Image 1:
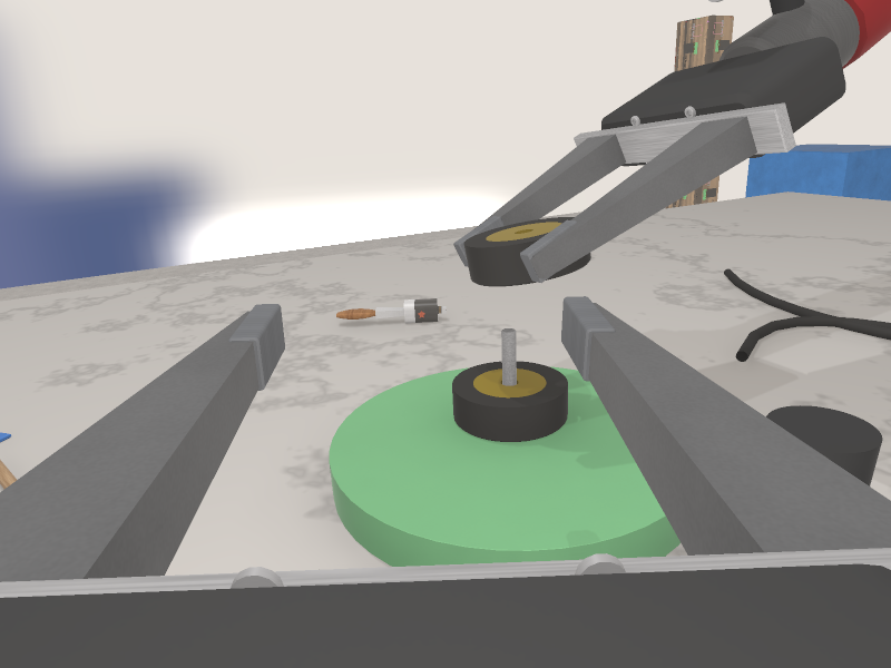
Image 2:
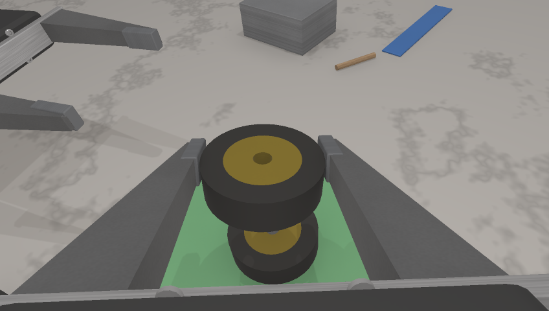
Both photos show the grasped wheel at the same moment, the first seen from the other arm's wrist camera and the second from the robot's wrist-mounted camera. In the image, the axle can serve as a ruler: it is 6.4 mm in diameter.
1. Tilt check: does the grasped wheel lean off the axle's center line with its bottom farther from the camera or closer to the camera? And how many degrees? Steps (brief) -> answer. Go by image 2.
If it were straight, the grasped wheel would be seen about 40° from end-on
It's seen about 47° from end-on
Its rear end leans 47 - 40 = 7° farther from the camera, so its bottom points closer to the camera
Final answer: closer, 7°

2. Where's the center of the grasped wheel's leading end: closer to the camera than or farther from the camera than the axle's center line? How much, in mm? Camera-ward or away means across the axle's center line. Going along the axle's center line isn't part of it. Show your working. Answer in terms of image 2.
Image 2: bottom at [263, 187], axle at [268, 201]
Image 1: bottom at [530, 269], axle at [508, 330]
Let g be the gap along the axis, d the offset away from image 2's camera, and s the offset to the right in image 2
s ≈ -1.2 mm
In image 2 it looks 6.7 mm out along the axis: 0.6 g + 0.8 d = 6.7
In image 1 it looks 26.0 mm out along the axis: 0.95 g - 0.19 d + 0.26 s = 26.0
Solving: g = 25.5 mm, d = -10.8 mm
Final answer: closer, 10.8 mm

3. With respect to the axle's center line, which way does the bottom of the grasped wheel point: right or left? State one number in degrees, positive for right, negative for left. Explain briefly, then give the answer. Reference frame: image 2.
Bottom at [263, 187]
10 mm back along its center line: [262, 170]
If it were straight, that would be at [260, 172]
The difference has a component of 2.4 px right
At about 2.37 px/mm, that's 2.4 / 2.37 = 1.0 mm
Its rear end leans asin(1.0 / 10) = 6° that way, so its bottom points left
Final answer: -6
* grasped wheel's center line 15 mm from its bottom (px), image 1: [524, 234]
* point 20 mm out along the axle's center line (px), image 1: [507, 285]
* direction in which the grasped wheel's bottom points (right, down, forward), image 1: [0.20, 0.93, 0.30]
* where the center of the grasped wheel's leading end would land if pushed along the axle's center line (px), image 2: [268, 220]
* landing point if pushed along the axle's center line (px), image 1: [530, 325]
